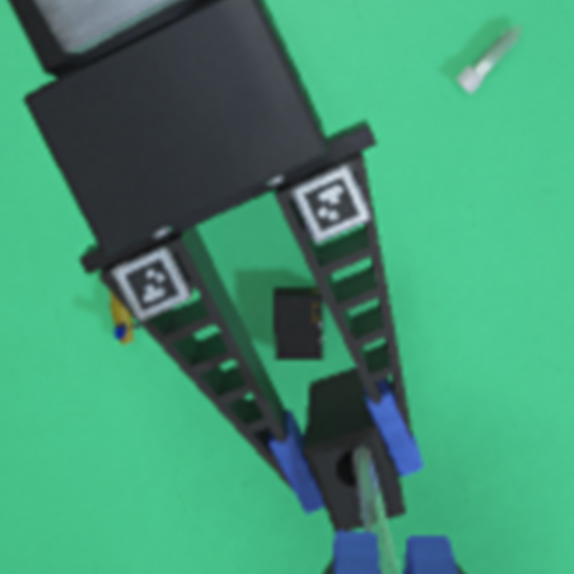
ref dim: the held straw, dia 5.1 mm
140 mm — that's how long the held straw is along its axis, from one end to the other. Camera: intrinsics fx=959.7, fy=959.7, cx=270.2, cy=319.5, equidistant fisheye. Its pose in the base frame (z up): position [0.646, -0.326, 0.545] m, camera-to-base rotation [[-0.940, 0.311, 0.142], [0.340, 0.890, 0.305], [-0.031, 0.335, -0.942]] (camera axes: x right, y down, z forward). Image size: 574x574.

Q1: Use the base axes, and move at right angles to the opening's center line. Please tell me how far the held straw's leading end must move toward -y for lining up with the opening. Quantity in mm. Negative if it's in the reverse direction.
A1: -4

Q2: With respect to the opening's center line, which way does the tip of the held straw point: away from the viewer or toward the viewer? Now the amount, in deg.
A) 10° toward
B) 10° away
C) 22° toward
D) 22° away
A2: B

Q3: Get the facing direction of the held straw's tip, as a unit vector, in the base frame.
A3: [0.07, 0.27, -0.96]

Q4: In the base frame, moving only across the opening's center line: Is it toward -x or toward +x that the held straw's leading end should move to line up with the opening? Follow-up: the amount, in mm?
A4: +x, 3 mm

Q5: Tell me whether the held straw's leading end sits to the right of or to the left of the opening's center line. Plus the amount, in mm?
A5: Right, 2 mm

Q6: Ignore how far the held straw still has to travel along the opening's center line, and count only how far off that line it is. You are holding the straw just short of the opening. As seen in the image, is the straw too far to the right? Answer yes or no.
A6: Yes

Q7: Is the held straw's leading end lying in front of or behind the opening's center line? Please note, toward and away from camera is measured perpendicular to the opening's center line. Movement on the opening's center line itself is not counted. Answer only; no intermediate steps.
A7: In front

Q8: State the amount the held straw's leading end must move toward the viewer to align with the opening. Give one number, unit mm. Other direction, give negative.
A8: -5

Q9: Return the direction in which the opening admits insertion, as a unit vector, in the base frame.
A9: [0.01, 0.12, -0.99]
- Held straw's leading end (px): [361, 455]
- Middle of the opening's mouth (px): [355, 468]
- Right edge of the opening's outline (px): [375, 467]
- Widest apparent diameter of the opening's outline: 41 px
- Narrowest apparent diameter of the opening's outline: 37 px
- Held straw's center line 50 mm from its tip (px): [370, 496]
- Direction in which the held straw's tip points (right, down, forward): [0.05, -0.06, 1.00]

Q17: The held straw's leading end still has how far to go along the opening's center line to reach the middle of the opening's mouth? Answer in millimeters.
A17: Unclear at this size: probably 0 to 16 mm. A closer look would settle it.
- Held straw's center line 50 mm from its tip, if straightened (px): [366, 528]
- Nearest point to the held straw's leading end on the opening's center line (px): [355, 469]
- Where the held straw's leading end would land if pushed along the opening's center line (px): [361, 454]
